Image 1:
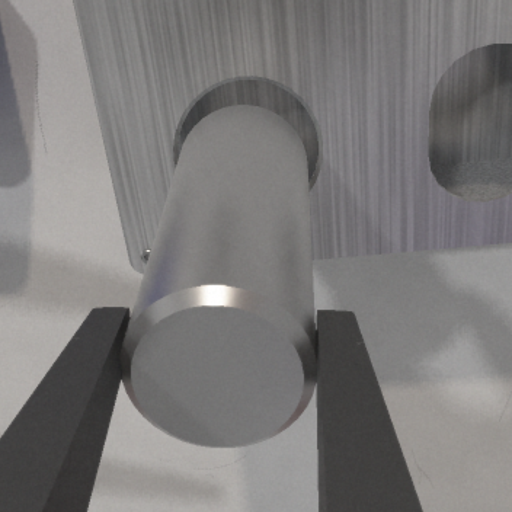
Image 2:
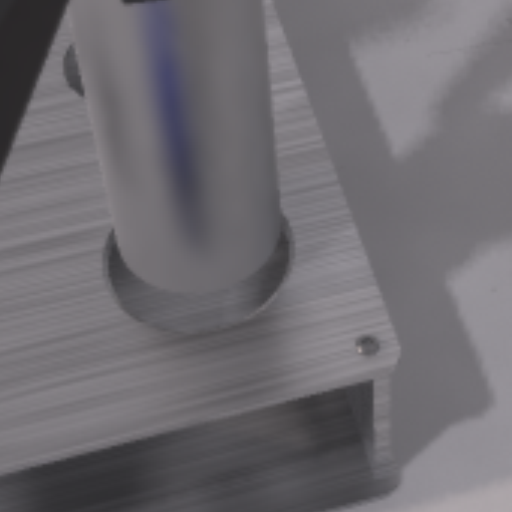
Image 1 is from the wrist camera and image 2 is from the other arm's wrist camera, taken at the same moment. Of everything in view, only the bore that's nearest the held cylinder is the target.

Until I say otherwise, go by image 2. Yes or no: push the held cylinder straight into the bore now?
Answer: Yes. It's lined up and straight, so push it straight in.

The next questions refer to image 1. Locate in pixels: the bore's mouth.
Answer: x=247, y=153

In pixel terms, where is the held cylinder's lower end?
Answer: x=243, y=167

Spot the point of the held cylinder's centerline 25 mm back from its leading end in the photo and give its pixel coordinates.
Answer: x=237, y=211

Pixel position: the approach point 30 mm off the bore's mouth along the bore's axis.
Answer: x=240, y=204

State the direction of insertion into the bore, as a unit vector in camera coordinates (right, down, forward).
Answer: [0.10, -0.59, 0.80]

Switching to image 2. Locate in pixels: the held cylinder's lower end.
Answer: x=200, y=233

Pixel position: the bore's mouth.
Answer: x=198, y=252

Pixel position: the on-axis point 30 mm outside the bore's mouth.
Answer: x=181, y=143

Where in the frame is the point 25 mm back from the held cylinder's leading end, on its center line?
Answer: x=186, y=139

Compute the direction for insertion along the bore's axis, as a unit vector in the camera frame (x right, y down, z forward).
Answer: [0.02, 0.72, 0.70]

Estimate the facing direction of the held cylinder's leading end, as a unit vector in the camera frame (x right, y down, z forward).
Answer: [0.02, 0.72, 0.69]

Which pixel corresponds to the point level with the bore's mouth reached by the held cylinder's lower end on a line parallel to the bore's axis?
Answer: x=203, y=255

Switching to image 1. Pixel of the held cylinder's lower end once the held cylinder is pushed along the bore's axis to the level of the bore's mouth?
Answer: x=244, y=157
